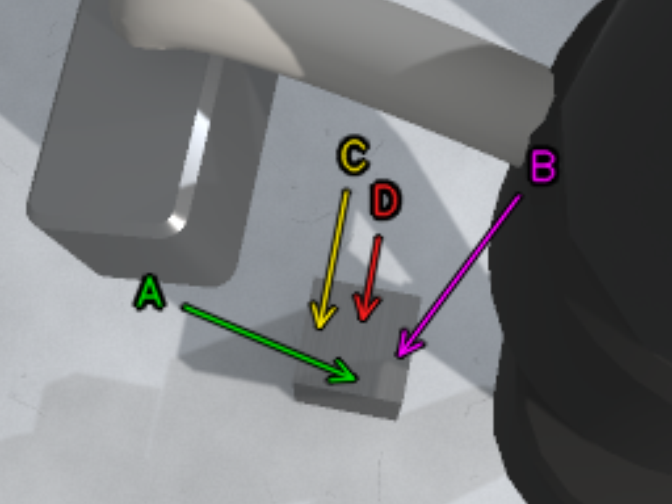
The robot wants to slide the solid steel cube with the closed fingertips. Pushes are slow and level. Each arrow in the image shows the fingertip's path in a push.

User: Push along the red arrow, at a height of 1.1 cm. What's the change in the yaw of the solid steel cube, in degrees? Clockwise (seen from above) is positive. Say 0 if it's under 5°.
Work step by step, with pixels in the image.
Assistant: The push goes from (378, 237) to (363, 318).
In the image, it goes mostly down.
The center of mass is at (356, 351).
The push's line passes through the center of mass.
Pushing down, through the center of mass, slides it with almost no turn.
Answer: 0
